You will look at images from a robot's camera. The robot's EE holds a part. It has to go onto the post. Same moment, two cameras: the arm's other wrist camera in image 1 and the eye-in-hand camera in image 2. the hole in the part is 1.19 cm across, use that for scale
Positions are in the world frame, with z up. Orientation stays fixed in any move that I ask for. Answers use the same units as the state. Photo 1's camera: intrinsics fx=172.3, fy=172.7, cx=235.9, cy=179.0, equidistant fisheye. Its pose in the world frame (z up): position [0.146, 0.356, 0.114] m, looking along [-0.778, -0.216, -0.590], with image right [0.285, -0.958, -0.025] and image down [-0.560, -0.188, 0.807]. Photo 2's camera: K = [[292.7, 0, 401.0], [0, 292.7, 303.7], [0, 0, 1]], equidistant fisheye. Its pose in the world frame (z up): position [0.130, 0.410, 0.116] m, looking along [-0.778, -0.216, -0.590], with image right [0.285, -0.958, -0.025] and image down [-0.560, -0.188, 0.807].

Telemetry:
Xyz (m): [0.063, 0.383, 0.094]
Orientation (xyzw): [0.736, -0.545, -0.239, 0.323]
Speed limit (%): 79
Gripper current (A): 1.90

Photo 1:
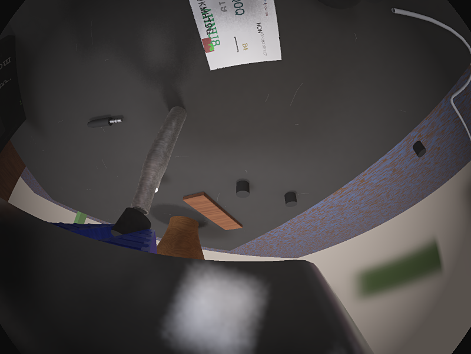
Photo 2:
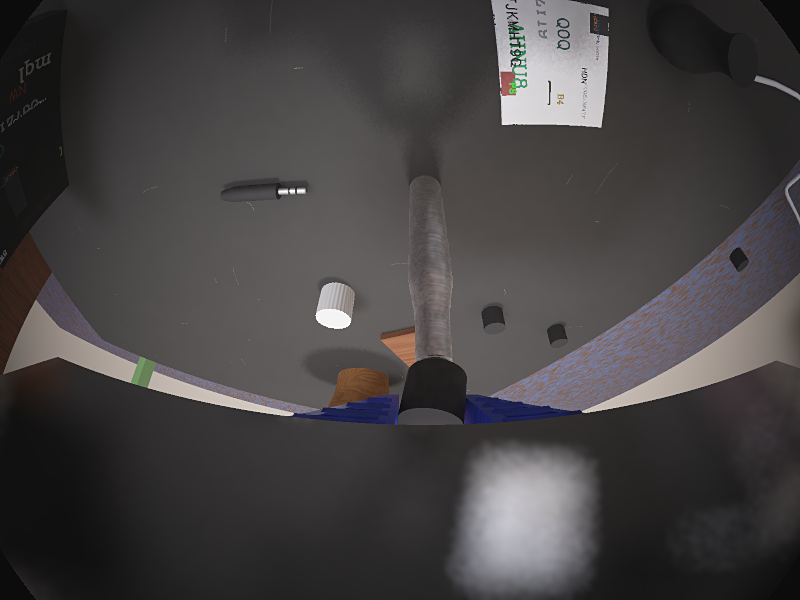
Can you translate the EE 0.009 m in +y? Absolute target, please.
[0.063, 0.392, 0.094]
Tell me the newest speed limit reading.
79%
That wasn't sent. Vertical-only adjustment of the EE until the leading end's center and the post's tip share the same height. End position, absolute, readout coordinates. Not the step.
[0.063, 0.383, 0.090]
